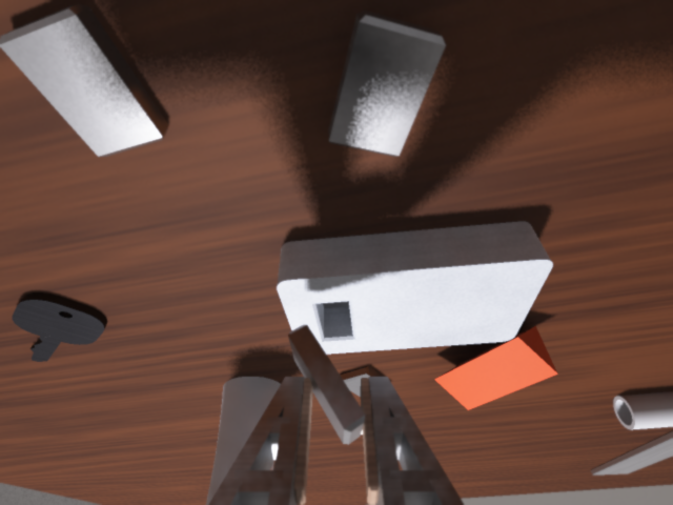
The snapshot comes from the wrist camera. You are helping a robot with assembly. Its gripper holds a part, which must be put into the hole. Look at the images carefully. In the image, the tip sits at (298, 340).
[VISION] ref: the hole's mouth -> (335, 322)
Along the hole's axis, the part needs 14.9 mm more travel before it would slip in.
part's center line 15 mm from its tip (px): (333, 397)
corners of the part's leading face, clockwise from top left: (290, 331), (301, 324), (306, 348), (295, 354)
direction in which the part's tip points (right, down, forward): [-0.54, -0.67, 0.50]
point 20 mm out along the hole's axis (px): (337, 390)
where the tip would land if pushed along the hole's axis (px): (301, 288)

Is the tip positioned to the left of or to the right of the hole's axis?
left

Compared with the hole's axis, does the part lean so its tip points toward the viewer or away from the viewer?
toward

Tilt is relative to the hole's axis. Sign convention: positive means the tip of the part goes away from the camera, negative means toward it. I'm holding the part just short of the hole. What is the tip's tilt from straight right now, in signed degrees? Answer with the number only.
-4

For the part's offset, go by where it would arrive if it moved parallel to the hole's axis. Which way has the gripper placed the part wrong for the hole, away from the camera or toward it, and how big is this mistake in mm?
Toward the camera, 16.7 mm.

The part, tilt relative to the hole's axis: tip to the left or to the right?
left

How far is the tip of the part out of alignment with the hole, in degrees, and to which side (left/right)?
31 degrees, left

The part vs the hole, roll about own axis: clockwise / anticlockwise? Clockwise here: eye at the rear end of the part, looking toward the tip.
clockwise

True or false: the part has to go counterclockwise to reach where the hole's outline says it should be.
True.
